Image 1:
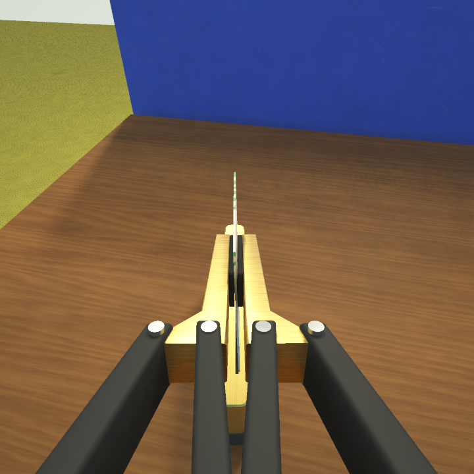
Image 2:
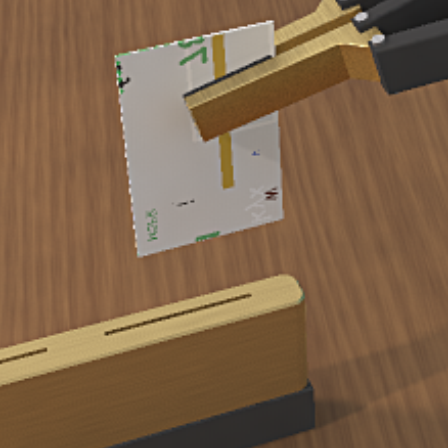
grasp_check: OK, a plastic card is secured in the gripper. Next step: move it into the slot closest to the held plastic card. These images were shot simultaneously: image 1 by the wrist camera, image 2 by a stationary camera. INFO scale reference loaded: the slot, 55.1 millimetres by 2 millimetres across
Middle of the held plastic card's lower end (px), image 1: [238, 327]
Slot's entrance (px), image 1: [236, 333]
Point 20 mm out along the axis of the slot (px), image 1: [236, 316]
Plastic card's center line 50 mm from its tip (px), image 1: [236, 267]
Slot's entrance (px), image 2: [179, 314]
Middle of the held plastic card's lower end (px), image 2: [211, 237]
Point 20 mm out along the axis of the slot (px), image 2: [175, 271]
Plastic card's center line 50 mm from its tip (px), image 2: [202, 125]
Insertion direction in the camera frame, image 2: [-0.02, 0.84, 0.55]
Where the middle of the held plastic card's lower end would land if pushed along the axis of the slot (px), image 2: [216, 302]
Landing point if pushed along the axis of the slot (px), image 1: [238, 353]
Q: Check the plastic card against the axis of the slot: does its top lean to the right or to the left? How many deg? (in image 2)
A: 0°
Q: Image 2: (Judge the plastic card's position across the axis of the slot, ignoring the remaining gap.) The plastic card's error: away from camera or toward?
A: Away from the camera.
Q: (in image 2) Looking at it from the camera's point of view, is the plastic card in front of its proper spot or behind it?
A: behind
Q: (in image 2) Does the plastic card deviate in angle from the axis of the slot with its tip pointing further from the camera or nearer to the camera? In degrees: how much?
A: Further, 2°
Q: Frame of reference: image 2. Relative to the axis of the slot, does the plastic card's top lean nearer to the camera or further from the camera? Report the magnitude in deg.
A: Nearer, 2°
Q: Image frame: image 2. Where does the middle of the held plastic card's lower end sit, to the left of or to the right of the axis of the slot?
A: Right
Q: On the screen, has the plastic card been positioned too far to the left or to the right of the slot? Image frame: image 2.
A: It has been positioned too far to the right.
